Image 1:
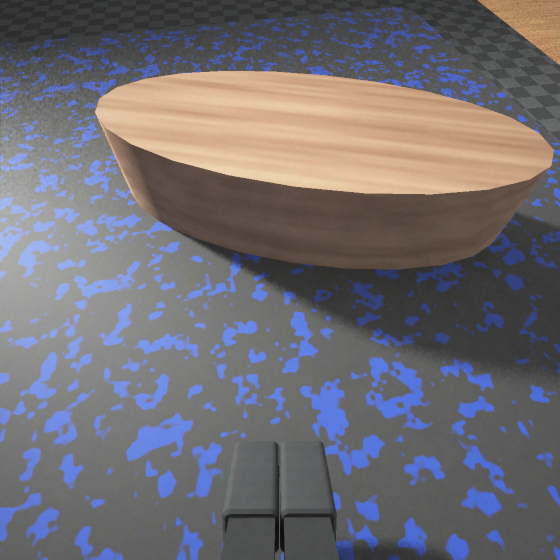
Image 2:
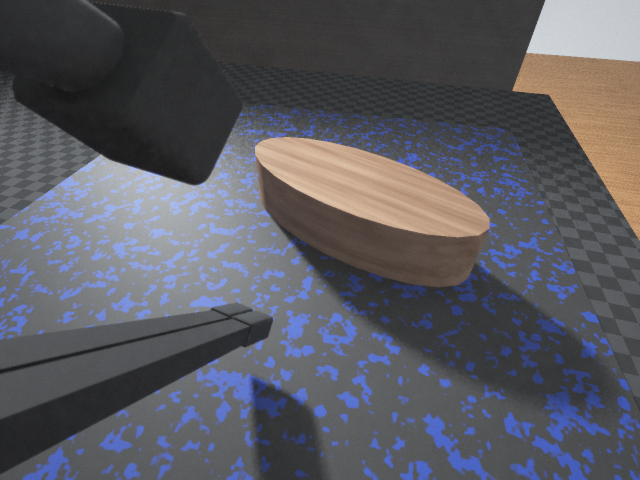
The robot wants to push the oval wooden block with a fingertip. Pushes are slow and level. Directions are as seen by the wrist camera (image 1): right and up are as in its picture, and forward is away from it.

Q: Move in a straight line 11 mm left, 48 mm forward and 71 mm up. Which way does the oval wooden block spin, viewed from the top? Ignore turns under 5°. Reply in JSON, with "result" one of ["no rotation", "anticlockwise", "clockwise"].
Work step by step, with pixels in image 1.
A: The push goes from (279, 458) to (249, 186).
In image 1, it goes mostly up.
The center of mass is at (307, 166). Projected to the push's height, it's at (306, 174).
The push's line passes left of the center of mass.
Pushing up, left of the center of mass, turns it clockwise.
Answer: {"result": "clockwise"}

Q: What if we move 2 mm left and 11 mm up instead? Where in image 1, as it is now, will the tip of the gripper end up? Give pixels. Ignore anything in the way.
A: (268, 407)

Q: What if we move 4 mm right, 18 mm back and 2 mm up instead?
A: (301, 500)
